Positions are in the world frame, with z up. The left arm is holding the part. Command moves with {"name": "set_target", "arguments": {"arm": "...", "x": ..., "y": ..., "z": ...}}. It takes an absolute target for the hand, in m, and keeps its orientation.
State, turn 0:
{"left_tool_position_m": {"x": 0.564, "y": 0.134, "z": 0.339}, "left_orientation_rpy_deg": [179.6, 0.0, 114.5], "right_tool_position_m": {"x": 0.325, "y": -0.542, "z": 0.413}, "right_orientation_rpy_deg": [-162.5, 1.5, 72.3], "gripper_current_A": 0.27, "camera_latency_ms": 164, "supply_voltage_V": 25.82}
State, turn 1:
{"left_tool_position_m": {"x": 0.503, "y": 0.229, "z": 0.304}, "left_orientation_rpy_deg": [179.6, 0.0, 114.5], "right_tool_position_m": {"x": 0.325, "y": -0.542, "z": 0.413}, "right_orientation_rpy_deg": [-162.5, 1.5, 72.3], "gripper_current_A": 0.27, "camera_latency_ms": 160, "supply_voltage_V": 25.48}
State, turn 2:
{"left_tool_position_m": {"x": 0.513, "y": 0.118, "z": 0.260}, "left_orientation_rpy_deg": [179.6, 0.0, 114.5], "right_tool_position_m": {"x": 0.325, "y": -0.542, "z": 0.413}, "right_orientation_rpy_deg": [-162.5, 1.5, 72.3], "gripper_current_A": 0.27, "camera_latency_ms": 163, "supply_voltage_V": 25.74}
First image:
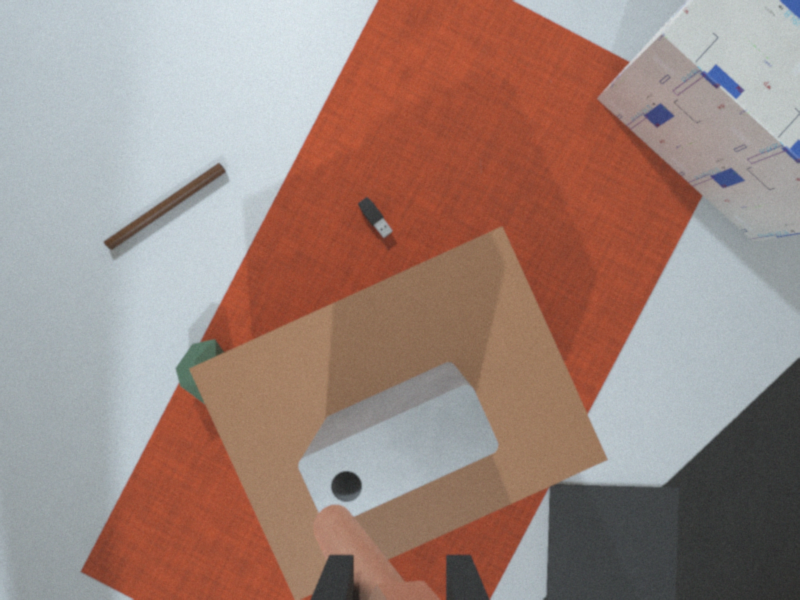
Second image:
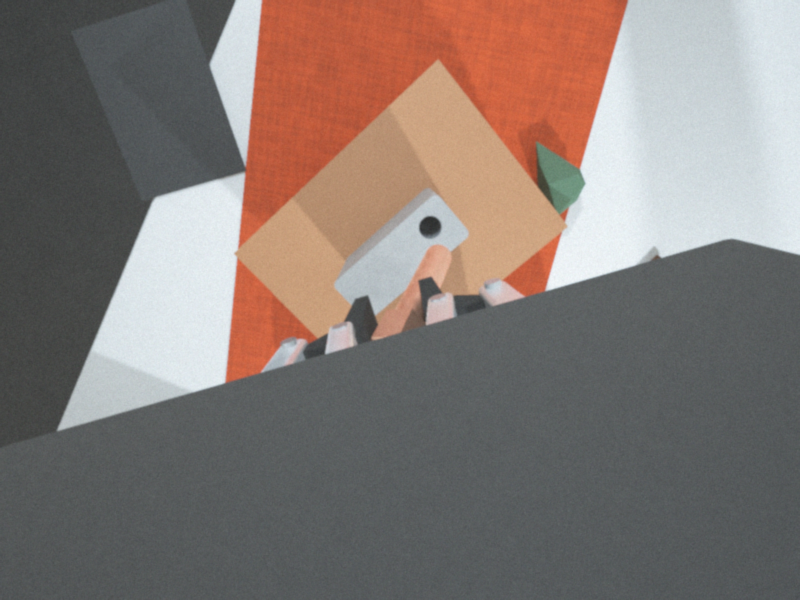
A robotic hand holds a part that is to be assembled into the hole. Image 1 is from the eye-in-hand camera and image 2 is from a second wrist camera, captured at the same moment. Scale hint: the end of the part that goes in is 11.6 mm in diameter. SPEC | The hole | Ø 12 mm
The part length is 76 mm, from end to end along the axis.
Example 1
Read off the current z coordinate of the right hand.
0.413 m
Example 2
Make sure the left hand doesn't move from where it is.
{"name": "set_target", "arguments": {"arm": "left", "x": 0.513, "y": 0.118, "z": 0.260}}
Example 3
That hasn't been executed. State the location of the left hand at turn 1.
{"x": 0.503, "y": 0.229, "z": 0.304}
